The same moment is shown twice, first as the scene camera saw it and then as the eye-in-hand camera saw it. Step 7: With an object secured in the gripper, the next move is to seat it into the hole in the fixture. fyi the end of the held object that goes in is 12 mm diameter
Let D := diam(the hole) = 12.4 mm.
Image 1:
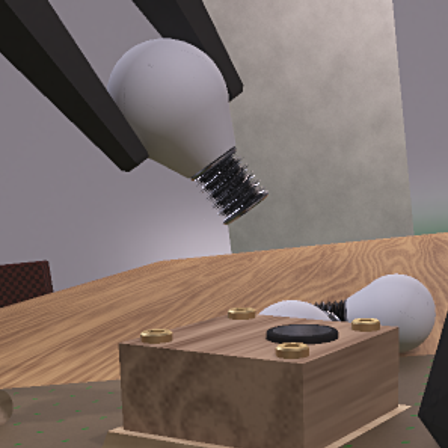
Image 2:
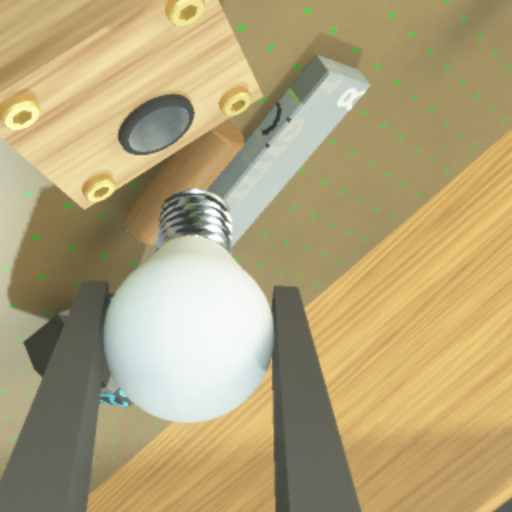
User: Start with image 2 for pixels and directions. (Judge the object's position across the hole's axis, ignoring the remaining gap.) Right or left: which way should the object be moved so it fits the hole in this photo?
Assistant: right

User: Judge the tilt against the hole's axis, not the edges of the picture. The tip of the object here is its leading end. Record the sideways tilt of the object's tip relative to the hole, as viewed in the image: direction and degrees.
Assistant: Right, 21°

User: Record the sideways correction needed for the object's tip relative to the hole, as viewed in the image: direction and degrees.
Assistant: Left, 21°

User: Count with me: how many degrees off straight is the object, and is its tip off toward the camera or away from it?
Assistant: 29 degrees, away from the camera.

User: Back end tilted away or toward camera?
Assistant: toward

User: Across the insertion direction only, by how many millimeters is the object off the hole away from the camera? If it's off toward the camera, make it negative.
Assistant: -11.8 mm

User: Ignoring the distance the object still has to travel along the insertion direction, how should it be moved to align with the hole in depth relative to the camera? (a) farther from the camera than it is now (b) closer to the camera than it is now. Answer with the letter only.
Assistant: a
